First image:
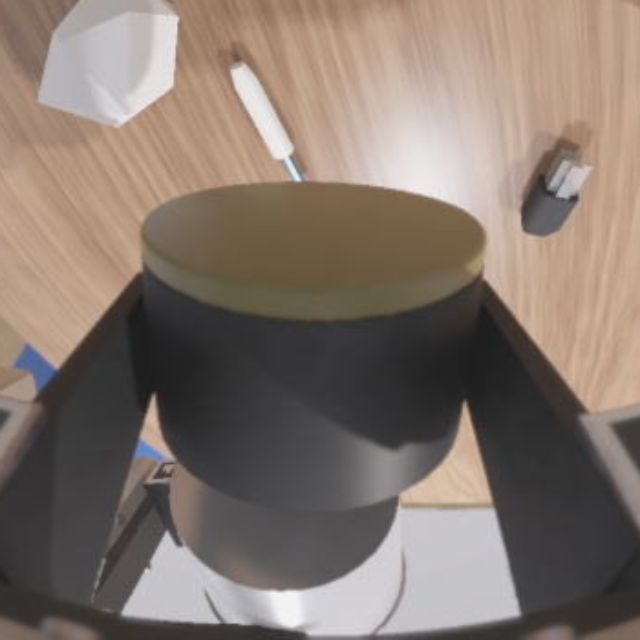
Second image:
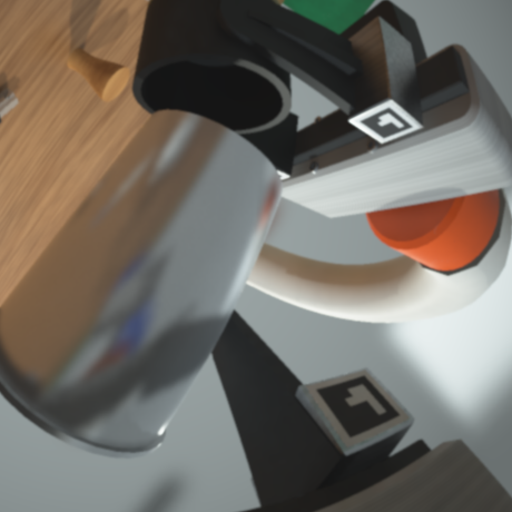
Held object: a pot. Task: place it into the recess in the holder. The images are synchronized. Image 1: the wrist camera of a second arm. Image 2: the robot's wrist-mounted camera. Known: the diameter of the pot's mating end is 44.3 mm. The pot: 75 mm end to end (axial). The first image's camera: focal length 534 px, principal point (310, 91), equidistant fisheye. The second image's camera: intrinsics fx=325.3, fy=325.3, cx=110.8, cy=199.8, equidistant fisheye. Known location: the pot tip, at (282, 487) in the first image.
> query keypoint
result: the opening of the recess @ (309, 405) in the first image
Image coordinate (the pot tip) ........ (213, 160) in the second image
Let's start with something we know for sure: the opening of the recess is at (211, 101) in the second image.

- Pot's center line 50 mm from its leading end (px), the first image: (298, 552)
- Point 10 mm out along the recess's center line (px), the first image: (307, 446)
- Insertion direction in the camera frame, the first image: [0.02, -1.00, -0.06]
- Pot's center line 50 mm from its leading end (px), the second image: (120, 311)
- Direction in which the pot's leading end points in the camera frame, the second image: [0.54, -0.84, 0.11]
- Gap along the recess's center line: 21 mm
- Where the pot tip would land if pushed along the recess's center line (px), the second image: (218, 96)
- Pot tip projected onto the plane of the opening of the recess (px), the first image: (282, 406)
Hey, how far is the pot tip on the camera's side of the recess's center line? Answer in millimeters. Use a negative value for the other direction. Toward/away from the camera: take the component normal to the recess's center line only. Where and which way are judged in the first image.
1
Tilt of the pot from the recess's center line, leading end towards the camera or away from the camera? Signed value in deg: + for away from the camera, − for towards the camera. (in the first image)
-22
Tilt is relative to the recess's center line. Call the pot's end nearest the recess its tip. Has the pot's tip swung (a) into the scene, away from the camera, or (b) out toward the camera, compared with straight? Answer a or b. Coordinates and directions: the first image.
b
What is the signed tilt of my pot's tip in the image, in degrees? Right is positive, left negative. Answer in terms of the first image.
-4°
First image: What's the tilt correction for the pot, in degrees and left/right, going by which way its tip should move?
4° right
